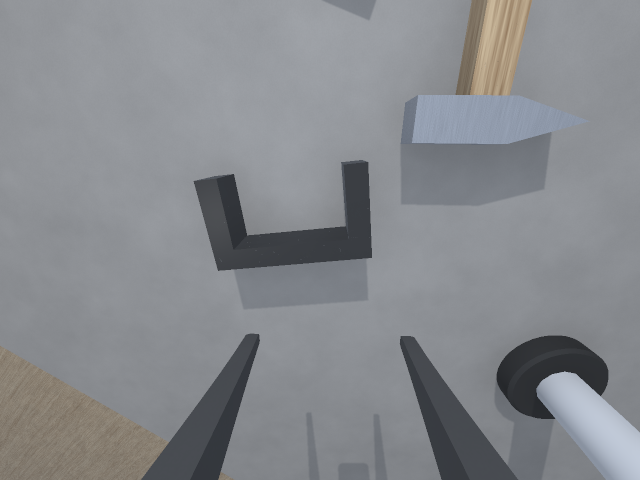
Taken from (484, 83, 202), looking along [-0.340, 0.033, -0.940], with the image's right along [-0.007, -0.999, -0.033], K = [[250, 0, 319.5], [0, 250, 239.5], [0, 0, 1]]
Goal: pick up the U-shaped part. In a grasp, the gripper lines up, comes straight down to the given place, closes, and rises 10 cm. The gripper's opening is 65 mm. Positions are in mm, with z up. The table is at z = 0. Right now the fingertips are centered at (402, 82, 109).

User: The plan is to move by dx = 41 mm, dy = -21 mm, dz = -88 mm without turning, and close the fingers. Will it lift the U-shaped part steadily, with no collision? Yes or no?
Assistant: Yes
